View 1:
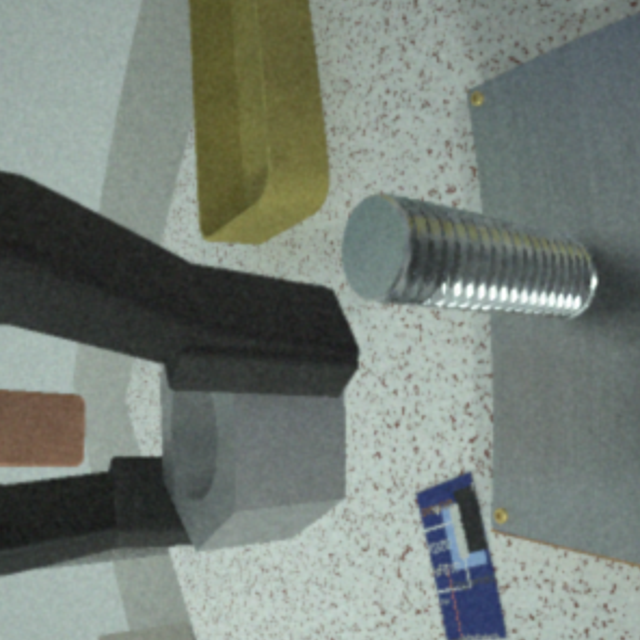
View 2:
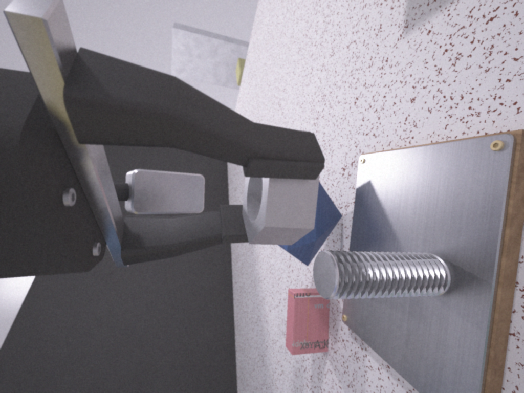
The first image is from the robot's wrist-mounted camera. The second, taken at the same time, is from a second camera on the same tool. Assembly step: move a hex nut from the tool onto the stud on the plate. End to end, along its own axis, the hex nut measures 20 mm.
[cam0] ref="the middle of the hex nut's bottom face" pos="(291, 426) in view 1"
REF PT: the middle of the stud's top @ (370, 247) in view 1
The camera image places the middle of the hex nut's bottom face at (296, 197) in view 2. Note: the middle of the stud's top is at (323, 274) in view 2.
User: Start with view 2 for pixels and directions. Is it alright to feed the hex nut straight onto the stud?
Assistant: No. Shift the hex nut 35.4 mm toward the bottom of the picture and 9.0 mm further from the camera. Then slide it straight on.
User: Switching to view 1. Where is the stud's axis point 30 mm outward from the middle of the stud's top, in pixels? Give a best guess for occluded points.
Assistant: (240, 233)
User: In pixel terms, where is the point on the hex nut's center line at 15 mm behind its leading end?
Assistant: (219, 430)
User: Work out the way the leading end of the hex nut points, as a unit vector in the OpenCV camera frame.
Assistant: [0.93, -0.05, 0.37]
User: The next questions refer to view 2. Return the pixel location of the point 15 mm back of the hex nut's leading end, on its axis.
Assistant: (265, 194)
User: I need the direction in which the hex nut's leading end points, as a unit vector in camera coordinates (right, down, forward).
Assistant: [0.95, 0.08, 0.30]
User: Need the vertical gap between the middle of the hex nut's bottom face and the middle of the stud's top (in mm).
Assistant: 19.4
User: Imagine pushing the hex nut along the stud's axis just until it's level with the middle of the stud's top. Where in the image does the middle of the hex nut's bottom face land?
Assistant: (333, 200)
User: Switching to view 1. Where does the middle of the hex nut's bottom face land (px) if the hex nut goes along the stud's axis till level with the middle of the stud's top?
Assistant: (371, 421)
